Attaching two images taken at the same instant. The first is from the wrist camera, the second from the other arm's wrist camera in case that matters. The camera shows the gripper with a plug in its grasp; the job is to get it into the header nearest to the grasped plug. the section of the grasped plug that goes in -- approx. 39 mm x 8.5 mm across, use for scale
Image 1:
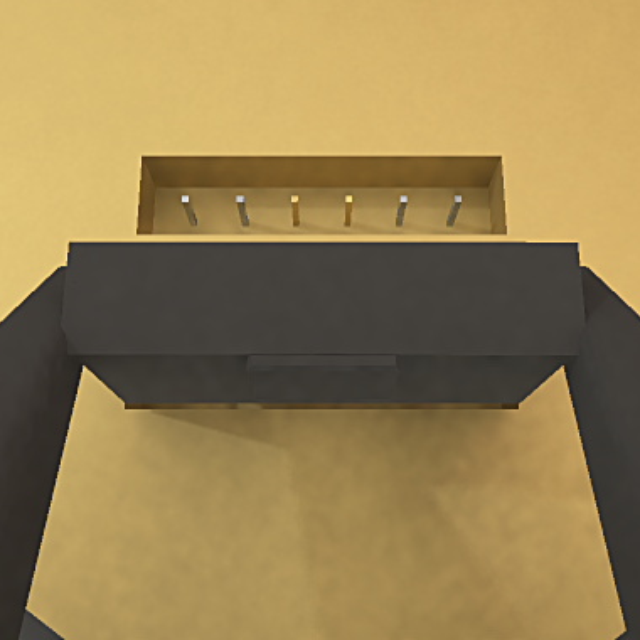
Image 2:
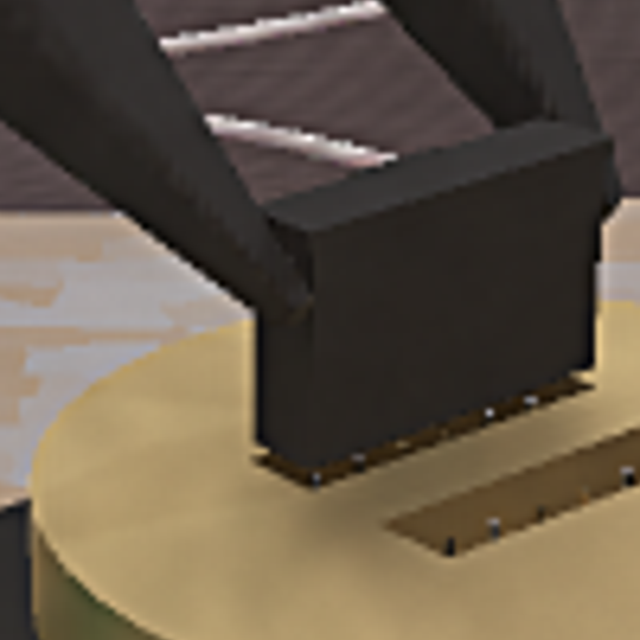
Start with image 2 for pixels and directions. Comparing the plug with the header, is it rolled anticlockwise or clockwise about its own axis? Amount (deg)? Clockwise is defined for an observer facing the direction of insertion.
0 degrees
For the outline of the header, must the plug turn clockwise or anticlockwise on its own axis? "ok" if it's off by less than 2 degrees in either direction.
ok
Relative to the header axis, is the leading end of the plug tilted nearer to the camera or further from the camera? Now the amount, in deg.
0 degrees
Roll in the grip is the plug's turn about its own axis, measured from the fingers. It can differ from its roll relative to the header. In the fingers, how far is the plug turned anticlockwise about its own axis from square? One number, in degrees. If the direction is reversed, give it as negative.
0
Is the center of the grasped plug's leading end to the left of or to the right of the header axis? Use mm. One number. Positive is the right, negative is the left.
-0.1
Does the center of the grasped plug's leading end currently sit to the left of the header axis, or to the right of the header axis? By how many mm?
left, 0.1 mm
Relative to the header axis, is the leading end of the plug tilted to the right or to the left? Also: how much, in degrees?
0 degrees
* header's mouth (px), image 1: (321, 364)
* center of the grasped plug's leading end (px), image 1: (322, 360)
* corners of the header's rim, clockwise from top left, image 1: (130, 319), (513, 319), (519, 409), (124, 409)
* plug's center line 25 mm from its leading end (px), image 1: (323, 298)
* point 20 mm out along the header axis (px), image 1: (321, 318)
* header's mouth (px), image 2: (426, 423)
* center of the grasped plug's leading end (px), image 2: (426, 406)
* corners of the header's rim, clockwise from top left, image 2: (247, 460), (531, 360), (597, 387), (310, 491)
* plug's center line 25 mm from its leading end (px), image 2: (433, 176)
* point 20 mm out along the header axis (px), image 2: (432, 240)
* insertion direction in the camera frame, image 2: [0.07, 0.92, 0.38]
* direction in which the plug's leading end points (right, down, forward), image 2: [0.07, 0.92, 0.38]
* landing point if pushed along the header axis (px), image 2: (425, 423)
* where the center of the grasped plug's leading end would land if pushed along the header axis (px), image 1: (322, 364)
